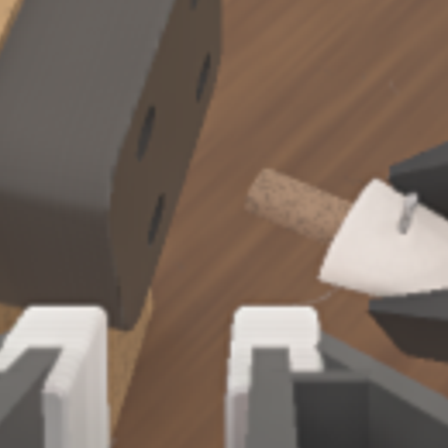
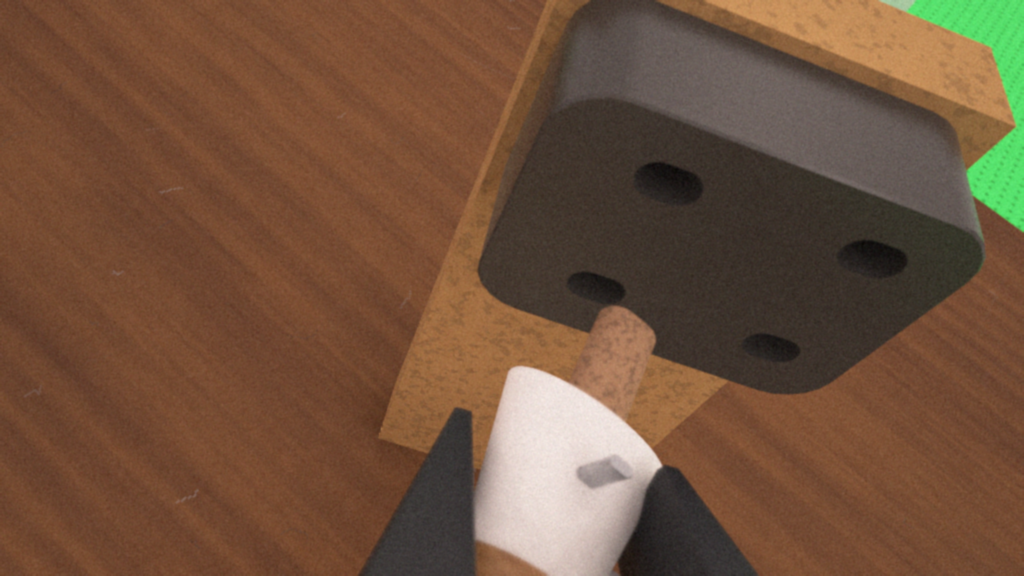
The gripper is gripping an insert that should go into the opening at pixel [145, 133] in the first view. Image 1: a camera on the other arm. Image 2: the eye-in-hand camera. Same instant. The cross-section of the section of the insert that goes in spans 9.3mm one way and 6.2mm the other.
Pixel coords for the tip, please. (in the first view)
(255, 189)
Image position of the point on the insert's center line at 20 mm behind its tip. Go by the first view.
(359, 233)
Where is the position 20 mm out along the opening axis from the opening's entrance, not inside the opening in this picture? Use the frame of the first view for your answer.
(259, 156)
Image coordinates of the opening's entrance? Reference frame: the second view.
(668, 184)
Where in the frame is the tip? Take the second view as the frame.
(627, 326)
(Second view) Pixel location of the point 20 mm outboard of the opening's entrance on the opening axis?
(659, 289)
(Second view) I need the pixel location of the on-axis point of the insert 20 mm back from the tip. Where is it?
(581, 439)
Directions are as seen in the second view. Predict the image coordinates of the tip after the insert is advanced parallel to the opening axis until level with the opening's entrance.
(638, 229)
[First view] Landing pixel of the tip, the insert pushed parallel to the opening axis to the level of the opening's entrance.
(150, 167)
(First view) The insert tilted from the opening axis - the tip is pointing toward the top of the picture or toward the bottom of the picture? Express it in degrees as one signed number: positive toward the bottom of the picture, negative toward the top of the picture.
-11
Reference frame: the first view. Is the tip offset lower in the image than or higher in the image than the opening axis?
lower
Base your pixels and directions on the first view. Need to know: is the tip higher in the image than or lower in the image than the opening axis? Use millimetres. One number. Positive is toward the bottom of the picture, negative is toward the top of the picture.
5.7
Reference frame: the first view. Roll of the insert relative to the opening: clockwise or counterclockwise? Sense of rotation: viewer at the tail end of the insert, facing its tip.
clockwise
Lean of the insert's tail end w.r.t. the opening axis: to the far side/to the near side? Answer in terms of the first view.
near side
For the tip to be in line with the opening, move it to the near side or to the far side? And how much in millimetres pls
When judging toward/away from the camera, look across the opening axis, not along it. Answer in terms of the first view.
9.3 mm to the near side
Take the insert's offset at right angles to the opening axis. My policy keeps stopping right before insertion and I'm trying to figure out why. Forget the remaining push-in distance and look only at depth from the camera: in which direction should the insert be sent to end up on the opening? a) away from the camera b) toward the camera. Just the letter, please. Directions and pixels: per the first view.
b
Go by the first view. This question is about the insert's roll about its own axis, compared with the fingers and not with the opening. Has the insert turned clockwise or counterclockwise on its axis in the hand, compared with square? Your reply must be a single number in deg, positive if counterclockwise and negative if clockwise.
-14
